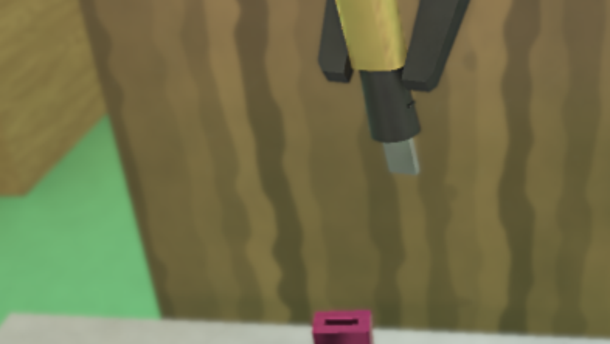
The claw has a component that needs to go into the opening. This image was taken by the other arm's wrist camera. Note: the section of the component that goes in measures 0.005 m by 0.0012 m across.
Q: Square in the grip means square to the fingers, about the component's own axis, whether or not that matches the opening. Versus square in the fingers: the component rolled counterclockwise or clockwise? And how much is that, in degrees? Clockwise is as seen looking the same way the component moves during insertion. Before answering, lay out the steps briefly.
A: Across its tip, its midline runs from (391, 170) to (418, 173)
Square in the fingers, that would run from (389, 172) to (419, 171)
So it's rolled about 14° clockwise
Answer: clockwise, 14°
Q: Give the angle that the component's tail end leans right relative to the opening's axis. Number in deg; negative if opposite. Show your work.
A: Tip at (404, 172)
20 mm back along its center line: (377, 52)
If it were straight, that would be at (395, 50)
The difference has a component of 17.6 px left
At about 6.91 px/mm, that's 17.6 / 6.91 = 2.5 mm
Its tail end leans asin(2.5 / 20) = 7° that way, so its tip points right
Answer: -7
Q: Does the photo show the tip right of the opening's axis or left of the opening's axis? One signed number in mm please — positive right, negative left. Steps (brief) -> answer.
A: Tip at (404, 172), opening at (341, 321)
Gap along the axis ≈ 27.7 mm
Pushed straight in, it lands at (415, 312)
Its miss has a component of 74.5 px right
Scale that way ≈ 5.78 px/mm
Offset = 74.5 / 5.78 = 12.9 mm
Answer: 12.9
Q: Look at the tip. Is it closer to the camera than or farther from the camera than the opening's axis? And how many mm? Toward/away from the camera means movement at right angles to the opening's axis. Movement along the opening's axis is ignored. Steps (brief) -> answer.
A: Tip at (404, 172), opening at (341, 321)
Gap along the axis ≈ 27.7 mm
Pushed straight in, it lands at (415, 312)
Its miss has a component of 1.5 px farther from the camera
Scale that way ≈ 3.55 px/mm
Offset = 1.5 / 3.55 = 0.4 mm
Answer: farther, 0.4 mm
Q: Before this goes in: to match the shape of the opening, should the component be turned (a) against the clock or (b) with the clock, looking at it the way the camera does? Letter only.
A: a
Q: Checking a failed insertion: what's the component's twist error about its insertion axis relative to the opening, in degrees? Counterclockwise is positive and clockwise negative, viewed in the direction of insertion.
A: -30°
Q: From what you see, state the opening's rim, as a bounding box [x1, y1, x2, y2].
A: [324, 317, 358, 325]
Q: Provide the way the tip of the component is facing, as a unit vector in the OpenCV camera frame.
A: [0.23, 0.84, 0.49]
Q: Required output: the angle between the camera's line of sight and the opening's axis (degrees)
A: 52°
